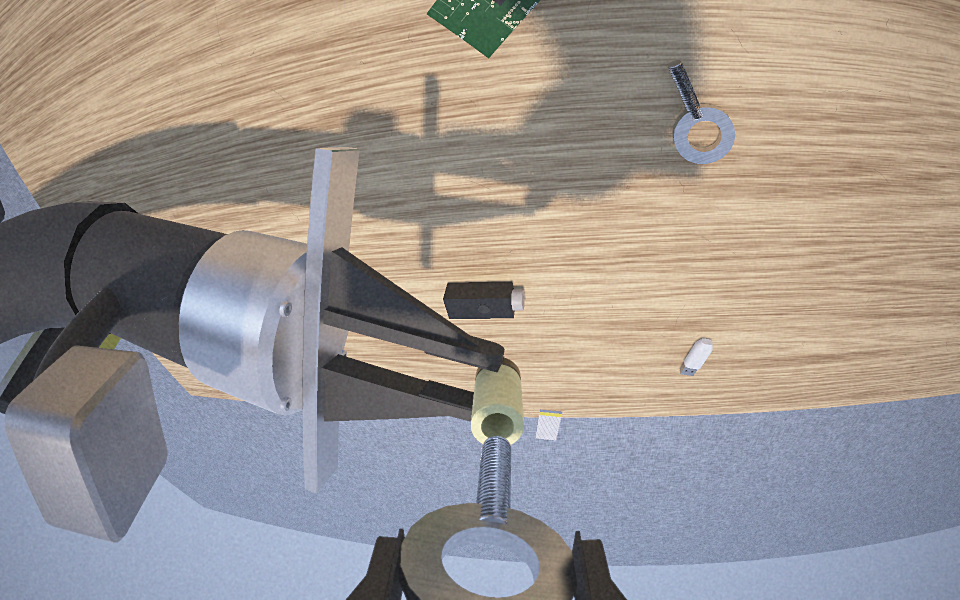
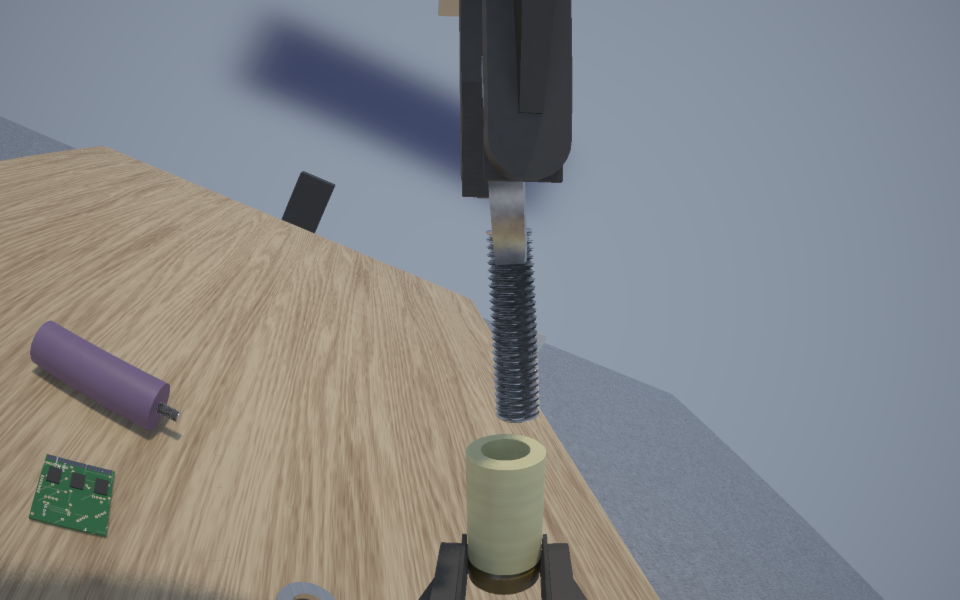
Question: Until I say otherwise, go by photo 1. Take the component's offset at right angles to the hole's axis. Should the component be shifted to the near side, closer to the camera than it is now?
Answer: Yes
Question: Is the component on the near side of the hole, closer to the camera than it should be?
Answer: No
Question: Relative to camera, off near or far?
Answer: Far
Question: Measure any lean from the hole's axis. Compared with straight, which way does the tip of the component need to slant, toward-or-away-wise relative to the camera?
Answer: Toward the camera
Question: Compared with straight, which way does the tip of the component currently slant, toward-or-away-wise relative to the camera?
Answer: Away from the camera
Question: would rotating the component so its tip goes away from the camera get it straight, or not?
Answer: no
